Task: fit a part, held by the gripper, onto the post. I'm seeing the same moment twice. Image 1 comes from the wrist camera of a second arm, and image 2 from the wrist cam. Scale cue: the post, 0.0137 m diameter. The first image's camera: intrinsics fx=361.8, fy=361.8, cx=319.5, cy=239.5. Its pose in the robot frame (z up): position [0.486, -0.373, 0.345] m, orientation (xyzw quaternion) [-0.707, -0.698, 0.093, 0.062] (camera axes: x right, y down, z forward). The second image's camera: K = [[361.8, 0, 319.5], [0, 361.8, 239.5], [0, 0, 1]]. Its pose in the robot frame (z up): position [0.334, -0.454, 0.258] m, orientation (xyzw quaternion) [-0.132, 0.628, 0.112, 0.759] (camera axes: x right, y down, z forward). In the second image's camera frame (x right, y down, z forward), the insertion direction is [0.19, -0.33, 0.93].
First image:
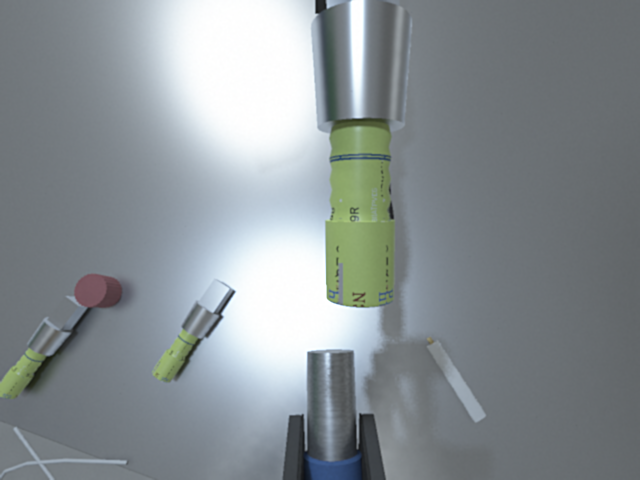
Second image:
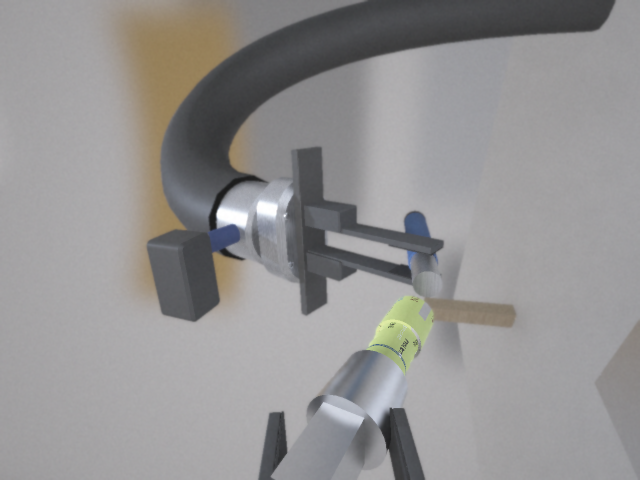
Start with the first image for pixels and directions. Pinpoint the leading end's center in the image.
(359,298)
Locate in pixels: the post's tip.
(330,350)
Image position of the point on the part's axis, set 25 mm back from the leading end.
(359,207)
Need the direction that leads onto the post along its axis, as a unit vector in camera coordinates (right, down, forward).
[0.02, 0.98, -0.22]
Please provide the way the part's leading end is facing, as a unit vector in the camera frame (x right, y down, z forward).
[0.01, 0.99, 0.10]
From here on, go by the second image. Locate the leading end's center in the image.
(412,314)
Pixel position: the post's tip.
(427,284)
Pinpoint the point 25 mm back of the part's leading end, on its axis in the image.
(394,345)
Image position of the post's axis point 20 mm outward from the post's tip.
(431,305)
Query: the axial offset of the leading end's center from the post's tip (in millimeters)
14
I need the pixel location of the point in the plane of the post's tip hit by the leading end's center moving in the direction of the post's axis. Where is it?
(411,299)
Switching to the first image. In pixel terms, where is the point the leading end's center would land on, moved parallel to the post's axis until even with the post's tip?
(361,352)
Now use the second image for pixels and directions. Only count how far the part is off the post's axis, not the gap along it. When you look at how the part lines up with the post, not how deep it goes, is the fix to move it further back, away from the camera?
No
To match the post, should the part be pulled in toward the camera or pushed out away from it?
Pulled in
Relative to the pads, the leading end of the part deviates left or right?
right
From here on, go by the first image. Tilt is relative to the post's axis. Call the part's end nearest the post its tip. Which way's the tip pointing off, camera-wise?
Away from the camera.
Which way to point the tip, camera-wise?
Toward the camera.
